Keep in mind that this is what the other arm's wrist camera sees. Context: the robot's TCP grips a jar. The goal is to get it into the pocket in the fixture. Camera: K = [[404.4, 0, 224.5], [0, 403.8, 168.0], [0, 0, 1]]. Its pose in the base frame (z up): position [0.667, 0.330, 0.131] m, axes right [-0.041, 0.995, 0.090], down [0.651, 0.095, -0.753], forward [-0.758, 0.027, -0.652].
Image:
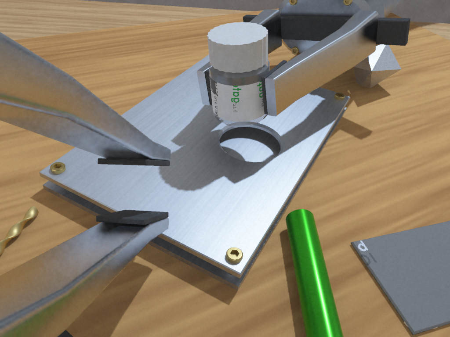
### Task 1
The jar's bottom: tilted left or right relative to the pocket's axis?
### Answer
Right

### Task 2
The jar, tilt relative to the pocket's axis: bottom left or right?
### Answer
Right

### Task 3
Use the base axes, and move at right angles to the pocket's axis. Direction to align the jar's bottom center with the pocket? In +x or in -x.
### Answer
+x

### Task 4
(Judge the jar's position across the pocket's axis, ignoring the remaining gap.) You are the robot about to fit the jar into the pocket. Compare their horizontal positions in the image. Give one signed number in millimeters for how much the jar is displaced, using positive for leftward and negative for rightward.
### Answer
+7 mm

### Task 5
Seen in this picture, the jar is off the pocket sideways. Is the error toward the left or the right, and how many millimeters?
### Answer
Toward the left, 7 mm

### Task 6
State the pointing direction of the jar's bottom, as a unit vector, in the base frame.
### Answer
[0.02, 0.15, -0.99]

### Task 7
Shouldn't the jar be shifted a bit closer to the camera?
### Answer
Yes

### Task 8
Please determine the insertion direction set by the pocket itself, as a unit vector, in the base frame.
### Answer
[0.00, 0.00, -1.00]

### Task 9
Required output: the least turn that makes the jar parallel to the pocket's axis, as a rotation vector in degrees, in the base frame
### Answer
[-9, 1, 0]
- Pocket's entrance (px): (250, 140)
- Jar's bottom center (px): (241, 113)
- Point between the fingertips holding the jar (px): (235, 92)
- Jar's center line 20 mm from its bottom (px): (239, 75)
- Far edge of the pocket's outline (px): (252, 123)
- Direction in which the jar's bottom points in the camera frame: [0.06, 0.77, 0.63]

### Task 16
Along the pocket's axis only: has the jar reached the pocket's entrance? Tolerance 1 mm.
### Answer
No
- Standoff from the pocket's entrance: 14 mm
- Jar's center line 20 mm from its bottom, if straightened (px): (246, 76)
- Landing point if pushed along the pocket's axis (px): (238, 136)
